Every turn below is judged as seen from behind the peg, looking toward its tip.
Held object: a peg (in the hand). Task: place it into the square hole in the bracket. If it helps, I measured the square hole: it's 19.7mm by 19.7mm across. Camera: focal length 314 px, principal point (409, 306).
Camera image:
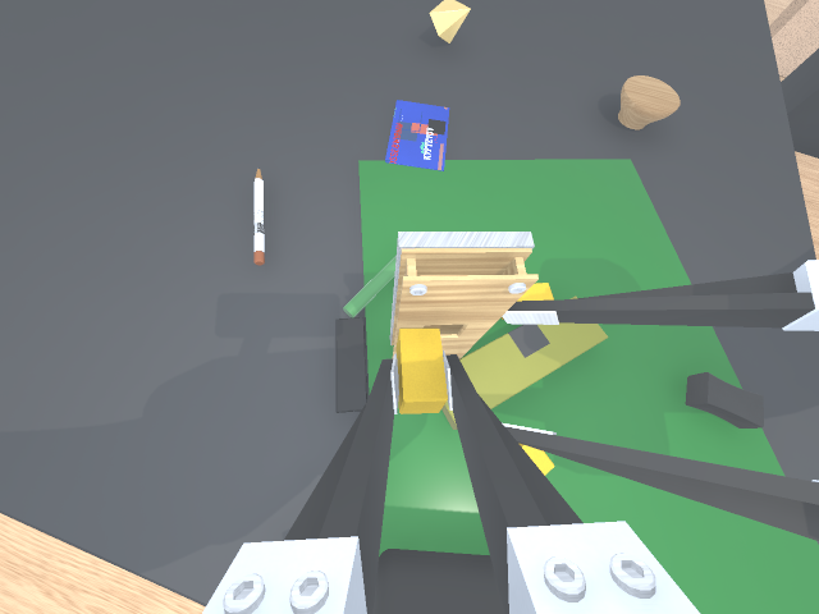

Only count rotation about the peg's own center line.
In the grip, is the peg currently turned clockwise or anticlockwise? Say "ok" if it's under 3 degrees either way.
Clockwise
